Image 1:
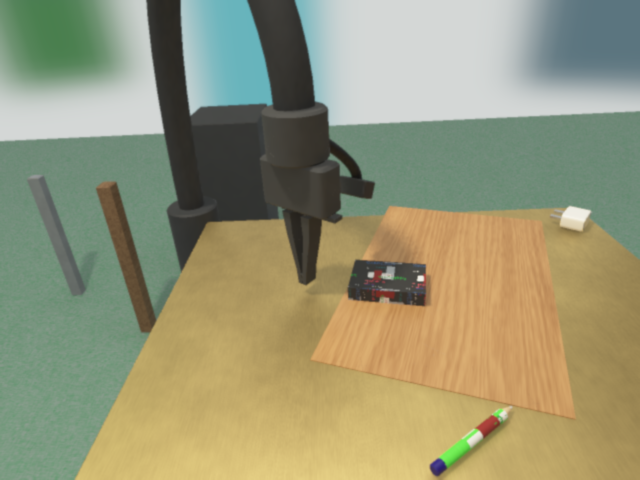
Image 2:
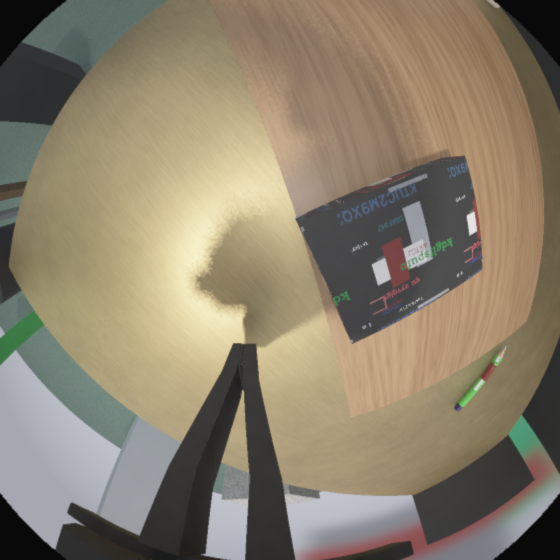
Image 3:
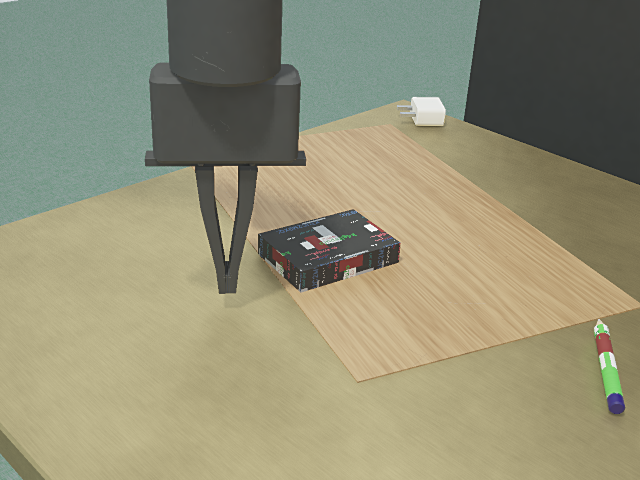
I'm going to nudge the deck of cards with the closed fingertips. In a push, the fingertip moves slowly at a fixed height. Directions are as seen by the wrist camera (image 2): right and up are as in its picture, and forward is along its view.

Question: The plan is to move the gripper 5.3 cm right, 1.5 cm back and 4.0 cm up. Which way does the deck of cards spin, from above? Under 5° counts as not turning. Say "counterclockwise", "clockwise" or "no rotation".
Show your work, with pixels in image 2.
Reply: The push goes from (246, 357) to (353, 286).
In image 2, it goes mostly right.
The center of mass is at (408, 244). Projected to the push's height, it's at (413, 247).
The push's line passes through the center of mass.
Pushing right, through the center of mass, slides it with almost no turn.
Answer: no rotation

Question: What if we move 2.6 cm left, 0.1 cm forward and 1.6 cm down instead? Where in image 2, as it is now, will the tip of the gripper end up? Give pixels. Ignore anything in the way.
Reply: (205, 378)
